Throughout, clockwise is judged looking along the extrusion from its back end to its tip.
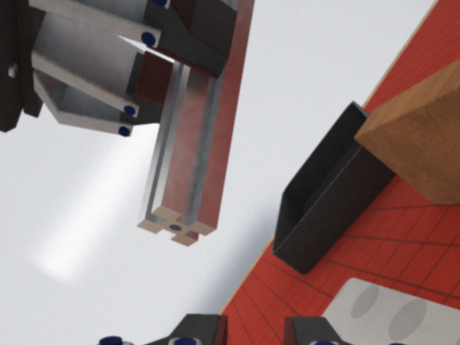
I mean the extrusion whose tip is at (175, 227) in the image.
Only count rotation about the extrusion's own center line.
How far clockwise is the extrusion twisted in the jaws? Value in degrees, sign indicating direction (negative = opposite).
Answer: -12
